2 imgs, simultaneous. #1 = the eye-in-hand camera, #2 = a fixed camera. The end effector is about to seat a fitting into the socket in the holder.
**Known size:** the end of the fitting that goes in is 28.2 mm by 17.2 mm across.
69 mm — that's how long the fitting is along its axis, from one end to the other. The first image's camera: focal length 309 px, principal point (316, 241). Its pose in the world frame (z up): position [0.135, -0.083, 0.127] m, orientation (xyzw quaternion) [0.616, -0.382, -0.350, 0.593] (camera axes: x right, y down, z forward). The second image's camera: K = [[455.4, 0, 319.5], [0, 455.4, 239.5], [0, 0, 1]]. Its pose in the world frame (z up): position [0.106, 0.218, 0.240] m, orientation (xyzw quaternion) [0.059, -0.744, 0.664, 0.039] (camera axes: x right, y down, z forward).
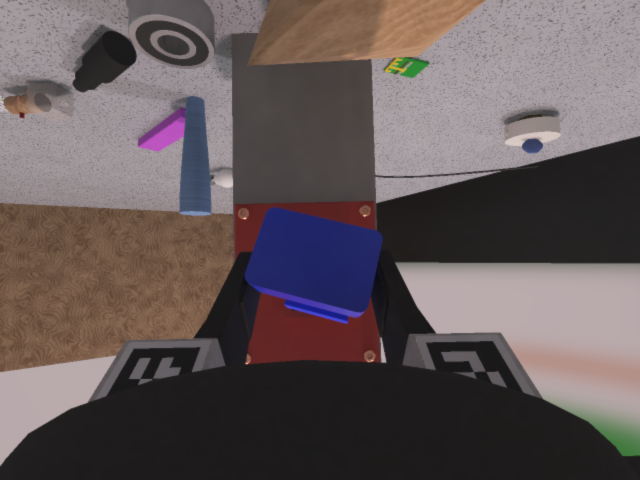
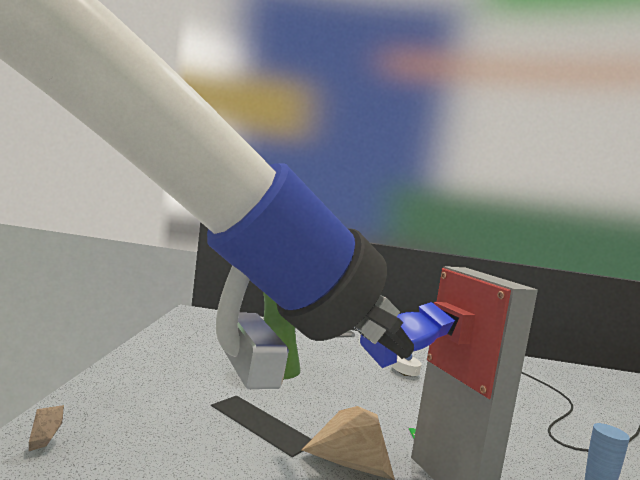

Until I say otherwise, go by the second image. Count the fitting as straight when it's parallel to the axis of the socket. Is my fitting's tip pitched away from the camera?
No.

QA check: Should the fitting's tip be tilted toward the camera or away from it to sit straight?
The tip should be tilted 4° away from the camera.

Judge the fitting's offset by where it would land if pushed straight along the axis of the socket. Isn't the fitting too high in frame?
Yes

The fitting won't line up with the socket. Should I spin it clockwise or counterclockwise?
Spin it 16° counterclockwise.

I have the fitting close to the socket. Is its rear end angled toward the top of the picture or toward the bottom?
Bottom

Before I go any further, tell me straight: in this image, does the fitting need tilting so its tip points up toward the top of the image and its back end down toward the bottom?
No
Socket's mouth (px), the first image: (320, 291)
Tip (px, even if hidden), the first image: (321, 297)
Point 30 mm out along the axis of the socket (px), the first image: (321, 300)
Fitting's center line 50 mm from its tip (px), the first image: (317, 273)
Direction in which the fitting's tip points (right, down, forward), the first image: [0.04, 0.33, 0.94]
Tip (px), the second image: (441, 319)
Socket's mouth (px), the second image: (445, 322)
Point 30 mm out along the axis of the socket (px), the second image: (416, 322)
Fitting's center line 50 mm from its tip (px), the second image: (392, 337)
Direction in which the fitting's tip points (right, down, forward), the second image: [0.88, -0.21, 0.42]
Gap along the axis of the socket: 4.4 mm
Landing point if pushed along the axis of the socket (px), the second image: (445, 319)
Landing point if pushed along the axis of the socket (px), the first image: (321, 296)

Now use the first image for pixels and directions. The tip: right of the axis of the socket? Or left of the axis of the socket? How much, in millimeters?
Right, 0.5 mm

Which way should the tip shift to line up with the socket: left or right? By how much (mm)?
Left, 0.5 mm
